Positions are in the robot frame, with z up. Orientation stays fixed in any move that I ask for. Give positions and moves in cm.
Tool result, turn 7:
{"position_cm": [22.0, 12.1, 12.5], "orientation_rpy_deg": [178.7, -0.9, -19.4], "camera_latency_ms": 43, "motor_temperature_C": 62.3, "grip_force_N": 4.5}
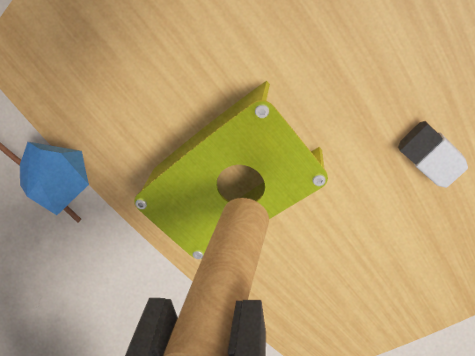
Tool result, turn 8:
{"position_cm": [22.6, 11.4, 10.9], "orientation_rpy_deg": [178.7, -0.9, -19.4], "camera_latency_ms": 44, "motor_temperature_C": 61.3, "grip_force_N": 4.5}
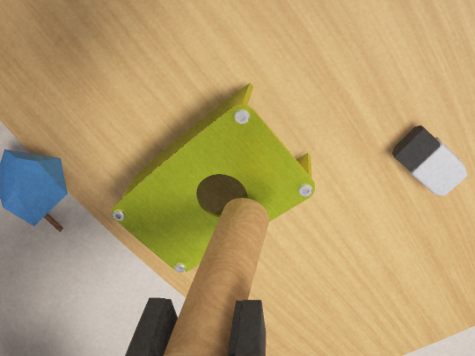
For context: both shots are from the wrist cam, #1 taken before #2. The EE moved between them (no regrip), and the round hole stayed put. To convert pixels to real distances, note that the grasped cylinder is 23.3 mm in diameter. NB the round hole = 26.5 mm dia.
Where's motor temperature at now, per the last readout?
61.3 C

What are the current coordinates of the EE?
[22.6, 11.4, 10.9]

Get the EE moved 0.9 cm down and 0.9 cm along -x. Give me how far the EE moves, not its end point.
[-0.9, 0.0, -0.9]

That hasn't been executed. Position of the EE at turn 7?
[22.0, 12.1, 12.5]
